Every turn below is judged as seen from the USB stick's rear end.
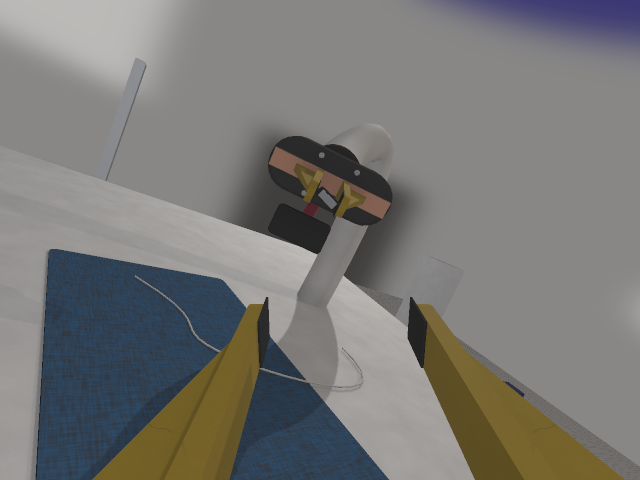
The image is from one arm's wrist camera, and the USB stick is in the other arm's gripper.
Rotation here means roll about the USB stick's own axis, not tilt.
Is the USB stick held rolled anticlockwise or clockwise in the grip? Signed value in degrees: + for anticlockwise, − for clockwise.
19.5
